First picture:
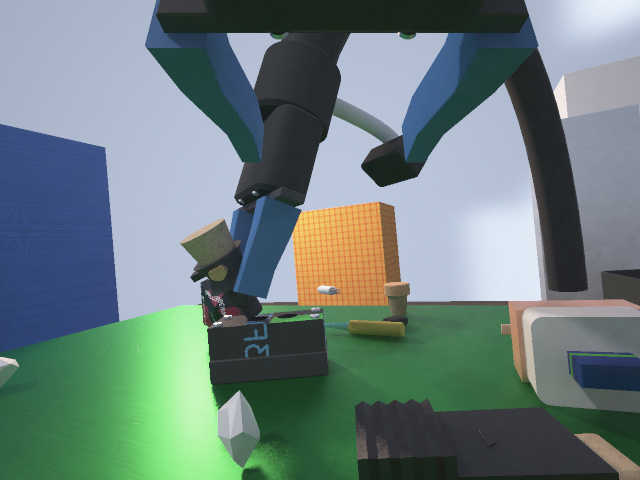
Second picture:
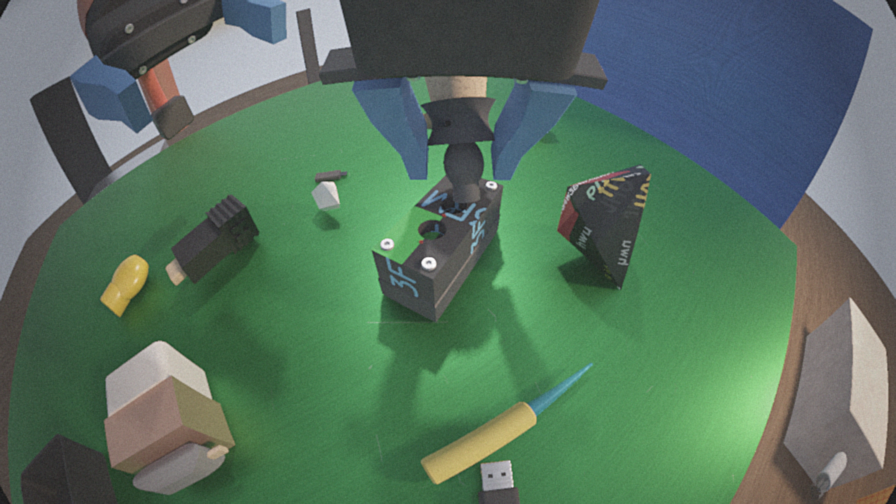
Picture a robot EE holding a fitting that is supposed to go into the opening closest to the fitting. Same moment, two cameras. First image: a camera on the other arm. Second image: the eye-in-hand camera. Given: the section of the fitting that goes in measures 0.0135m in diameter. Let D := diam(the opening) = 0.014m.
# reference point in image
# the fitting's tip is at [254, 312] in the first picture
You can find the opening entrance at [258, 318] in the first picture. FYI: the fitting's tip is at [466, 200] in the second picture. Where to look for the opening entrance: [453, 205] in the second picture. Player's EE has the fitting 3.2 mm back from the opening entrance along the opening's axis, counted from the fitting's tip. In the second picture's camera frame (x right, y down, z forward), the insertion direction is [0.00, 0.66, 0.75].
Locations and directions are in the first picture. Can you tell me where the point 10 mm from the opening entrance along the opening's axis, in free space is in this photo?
[256, 304]
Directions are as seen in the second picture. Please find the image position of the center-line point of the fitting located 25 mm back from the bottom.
[462, 151]
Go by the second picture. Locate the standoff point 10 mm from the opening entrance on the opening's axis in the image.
[453, 189]
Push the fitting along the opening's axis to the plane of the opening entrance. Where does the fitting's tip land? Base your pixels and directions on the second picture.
[466, 205]
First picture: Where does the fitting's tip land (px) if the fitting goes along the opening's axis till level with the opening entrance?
[255, 317]
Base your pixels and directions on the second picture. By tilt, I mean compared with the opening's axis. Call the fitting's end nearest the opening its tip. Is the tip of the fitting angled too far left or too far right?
Too far right
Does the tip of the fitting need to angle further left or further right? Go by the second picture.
Further left
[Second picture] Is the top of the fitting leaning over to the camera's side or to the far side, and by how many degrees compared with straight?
To the far side, 27.8 degrees.
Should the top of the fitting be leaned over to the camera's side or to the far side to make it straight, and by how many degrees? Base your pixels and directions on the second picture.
To the camera's side, 27.8 degrees.
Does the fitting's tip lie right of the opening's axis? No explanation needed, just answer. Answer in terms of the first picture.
No
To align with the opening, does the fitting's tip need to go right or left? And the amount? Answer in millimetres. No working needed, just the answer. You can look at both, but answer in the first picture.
1.9 mm right
